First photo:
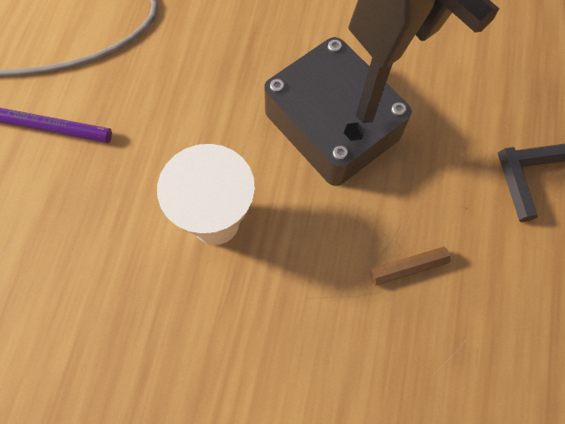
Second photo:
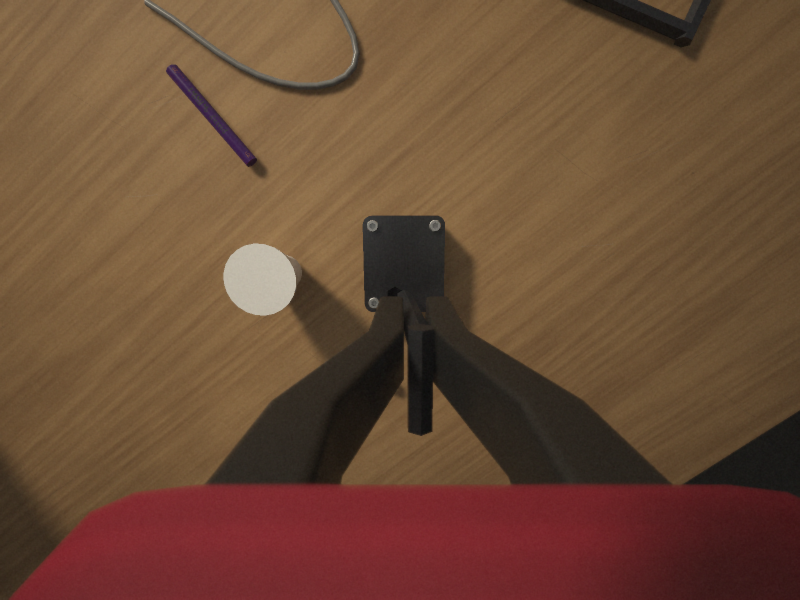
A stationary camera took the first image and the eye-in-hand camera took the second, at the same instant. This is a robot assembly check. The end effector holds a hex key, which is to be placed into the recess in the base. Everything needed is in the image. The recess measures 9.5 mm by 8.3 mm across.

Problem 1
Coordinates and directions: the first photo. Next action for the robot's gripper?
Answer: Swing the hex key's rear end 2.8 deg to the near side, pivoting on its tip. Shift the hex key 2.8 mm left and 4.2 mm to the near side. Then push it straight in.
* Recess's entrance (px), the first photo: x=354, y=131
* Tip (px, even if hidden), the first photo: x=365, y=115
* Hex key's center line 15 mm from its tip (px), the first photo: x=372, y=94
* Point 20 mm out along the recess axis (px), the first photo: x=360, y=106
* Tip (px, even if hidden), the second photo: x=404, y=297
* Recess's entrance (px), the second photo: x=395, y=295
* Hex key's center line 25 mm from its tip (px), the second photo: x=407, y=305
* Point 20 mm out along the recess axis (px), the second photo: x=394, y=301
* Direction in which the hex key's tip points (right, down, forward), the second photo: [-0.05, -0.17, 0.98]
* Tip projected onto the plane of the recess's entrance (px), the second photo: x=404, y=294
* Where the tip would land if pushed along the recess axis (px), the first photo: x=362, y=124

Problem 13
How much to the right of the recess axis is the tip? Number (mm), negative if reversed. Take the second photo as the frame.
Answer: 5.0

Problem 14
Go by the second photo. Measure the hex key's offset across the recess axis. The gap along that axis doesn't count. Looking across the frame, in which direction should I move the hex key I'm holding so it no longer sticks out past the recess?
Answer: To the left.

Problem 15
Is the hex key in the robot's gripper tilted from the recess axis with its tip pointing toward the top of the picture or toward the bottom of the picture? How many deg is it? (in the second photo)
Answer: 0.9 deg down
